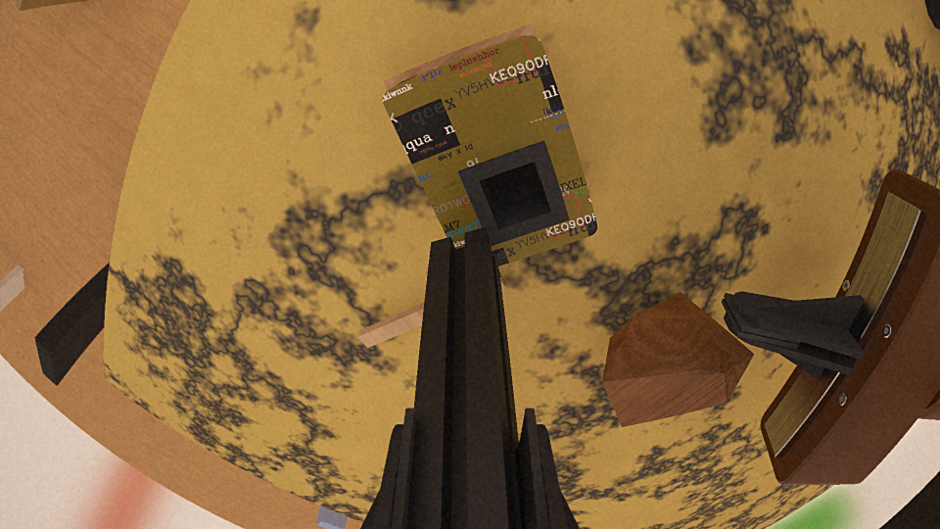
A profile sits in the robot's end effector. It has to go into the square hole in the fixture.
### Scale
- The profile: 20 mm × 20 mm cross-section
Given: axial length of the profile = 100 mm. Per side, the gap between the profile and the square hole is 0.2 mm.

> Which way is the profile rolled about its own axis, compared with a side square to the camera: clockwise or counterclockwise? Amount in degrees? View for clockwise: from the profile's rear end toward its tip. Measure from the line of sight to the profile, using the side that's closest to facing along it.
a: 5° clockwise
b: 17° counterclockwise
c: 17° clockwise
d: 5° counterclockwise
b

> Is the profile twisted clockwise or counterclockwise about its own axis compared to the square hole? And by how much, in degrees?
4° clockwise

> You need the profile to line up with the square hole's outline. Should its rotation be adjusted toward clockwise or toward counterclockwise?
It should be adjusted toward counterclockwise.

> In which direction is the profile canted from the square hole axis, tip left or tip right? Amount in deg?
1° left

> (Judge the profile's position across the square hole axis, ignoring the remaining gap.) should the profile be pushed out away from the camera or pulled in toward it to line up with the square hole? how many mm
pulled in toward the camera, 19.9 mm

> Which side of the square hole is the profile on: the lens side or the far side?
the far side

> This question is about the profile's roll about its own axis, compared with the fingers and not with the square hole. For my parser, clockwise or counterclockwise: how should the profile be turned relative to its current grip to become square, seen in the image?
clockwise

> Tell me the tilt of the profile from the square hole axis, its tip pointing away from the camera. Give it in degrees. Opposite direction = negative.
-4

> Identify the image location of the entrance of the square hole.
(516, 196)

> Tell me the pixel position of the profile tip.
(466, 256)

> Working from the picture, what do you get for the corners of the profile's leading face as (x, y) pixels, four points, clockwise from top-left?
(431, 242), (484, 227), (499, 270), (449, 283)

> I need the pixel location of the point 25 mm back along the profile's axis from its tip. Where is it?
(466, 302)

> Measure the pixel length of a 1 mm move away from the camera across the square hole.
2.6

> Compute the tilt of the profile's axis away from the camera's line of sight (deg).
35

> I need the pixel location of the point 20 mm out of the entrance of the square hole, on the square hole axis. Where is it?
(522, 221)

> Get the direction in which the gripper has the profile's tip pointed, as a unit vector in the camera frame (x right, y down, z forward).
[-0.02, -0.59, 0.81]

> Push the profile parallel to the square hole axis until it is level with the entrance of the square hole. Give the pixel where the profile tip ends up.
(466, 249)
